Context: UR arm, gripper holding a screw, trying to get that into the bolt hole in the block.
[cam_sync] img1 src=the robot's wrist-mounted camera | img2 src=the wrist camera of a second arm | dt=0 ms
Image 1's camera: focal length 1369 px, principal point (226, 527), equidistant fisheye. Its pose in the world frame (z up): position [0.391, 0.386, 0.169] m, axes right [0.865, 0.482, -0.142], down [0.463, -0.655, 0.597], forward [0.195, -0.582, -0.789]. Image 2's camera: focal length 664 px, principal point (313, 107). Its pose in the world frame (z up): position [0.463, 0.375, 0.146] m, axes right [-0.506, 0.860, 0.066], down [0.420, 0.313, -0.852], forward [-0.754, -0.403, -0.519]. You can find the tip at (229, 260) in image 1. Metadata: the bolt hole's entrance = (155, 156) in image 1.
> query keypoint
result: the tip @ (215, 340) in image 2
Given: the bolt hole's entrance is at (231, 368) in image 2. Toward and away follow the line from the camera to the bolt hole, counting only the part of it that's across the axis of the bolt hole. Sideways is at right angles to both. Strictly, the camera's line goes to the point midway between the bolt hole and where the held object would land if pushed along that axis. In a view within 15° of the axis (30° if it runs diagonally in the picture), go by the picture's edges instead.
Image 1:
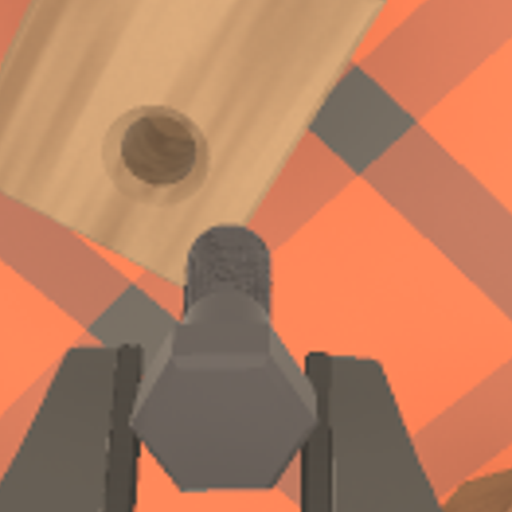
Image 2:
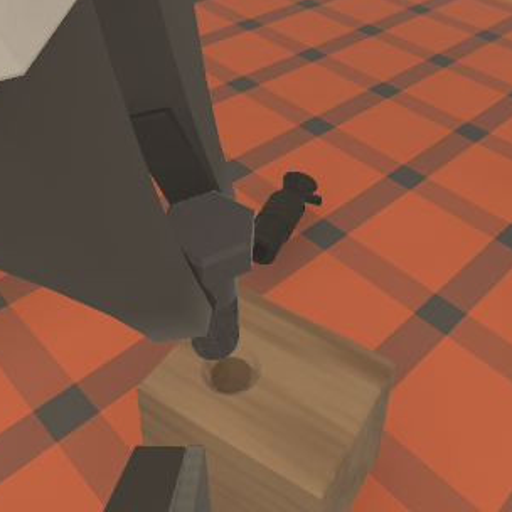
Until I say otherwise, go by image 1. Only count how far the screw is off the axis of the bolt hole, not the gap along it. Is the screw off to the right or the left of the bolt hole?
It's off to the right.
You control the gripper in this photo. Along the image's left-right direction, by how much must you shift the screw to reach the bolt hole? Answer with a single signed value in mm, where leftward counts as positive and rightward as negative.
+10.9 mm
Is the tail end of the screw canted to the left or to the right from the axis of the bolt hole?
right
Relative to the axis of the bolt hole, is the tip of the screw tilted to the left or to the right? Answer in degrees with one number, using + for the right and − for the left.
-7
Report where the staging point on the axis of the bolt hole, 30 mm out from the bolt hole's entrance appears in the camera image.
(92, 278)
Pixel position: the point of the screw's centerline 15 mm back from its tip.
(226, 338)
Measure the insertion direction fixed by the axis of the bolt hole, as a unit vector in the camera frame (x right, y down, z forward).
[0.14, -0.60, 0.79]
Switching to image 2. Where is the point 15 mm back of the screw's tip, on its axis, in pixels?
(211, 285)
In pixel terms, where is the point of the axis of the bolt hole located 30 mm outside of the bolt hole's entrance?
(231, 258)
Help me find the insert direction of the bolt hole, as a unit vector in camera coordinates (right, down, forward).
[-0.07, 0.85, 0.52]
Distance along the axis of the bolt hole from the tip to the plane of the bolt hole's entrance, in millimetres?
22.1 mm
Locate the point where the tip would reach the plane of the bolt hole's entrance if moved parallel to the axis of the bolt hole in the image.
(216, 420)
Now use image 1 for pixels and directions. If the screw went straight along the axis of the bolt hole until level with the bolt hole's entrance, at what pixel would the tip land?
(258, 172)
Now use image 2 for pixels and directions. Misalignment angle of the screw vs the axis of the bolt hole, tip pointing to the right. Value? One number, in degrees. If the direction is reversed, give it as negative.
1
